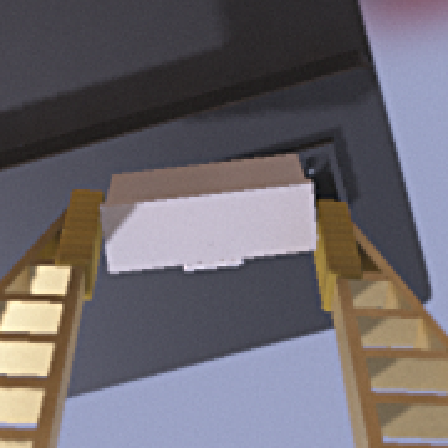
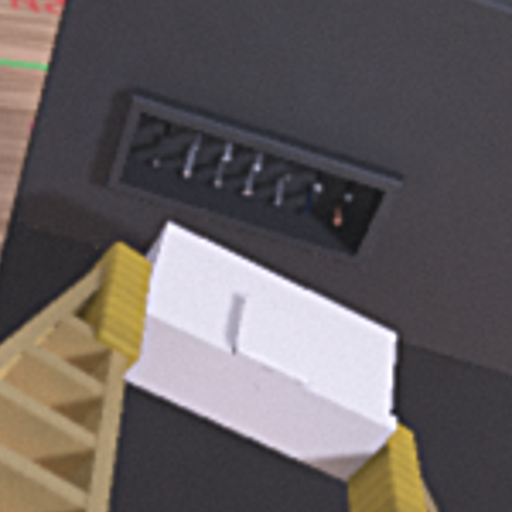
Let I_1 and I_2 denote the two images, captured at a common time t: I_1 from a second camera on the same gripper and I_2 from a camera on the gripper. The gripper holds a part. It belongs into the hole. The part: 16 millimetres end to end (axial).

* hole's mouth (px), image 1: (250, 202)
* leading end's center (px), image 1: (208, 192)
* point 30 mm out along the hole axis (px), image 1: (260, 283)
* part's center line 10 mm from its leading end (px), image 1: (208, 213)
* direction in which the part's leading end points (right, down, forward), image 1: [-0.01, -0.25, 0.97]
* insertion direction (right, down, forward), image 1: [-0.01, -0.33, 0.95]
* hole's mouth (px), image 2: (251, 186)
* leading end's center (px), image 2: (264, 304)
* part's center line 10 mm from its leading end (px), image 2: (253, 360)
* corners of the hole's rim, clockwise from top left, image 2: (140, 111), (386, 191), (355, 257), (118, 182)
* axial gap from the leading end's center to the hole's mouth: 10.9 mm
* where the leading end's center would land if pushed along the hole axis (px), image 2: (271, 252)
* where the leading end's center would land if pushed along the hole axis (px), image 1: (207, 168)

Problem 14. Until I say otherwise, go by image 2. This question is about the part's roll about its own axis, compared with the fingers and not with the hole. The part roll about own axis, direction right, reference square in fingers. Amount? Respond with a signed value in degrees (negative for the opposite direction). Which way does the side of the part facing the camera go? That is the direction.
-10

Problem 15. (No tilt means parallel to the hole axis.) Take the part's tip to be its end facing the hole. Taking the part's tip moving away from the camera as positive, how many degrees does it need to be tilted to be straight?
4°

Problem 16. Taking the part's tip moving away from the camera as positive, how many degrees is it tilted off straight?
-4°

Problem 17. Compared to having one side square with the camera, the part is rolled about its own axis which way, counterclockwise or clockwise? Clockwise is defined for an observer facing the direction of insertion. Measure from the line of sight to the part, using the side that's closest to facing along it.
clockwise

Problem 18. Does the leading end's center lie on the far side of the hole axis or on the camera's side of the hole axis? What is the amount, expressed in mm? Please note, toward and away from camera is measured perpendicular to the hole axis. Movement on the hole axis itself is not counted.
10.1 mm to the far side

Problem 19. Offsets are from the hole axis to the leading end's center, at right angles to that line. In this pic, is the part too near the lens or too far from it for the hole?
Too far

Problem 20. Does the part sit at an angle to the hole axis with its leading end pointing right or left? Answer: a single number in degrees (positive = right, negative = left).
2

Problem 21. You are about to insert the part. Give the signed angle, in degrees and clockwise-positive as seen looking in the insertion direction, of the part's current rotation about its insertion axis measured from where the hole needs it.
+10°

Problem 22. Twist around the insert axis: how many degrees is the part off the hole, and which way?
10°, clockwise

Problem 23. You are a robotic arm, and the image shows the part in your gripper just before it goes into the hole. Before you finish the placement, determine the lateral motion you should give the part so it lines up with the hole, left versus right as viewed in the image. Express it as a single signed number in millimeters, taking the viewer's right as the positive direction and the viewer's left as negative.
-4.0 mm

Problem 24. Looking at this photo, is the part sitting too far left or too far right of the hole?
It's sitting too far right.

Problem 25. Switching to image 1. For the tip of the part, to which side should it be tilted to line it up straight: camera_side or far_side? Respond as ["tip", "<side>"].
["tip", "camera_side"]

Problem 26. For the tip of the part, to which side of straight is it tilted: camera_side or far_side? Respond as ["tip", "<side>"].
["tip", "far_side"]
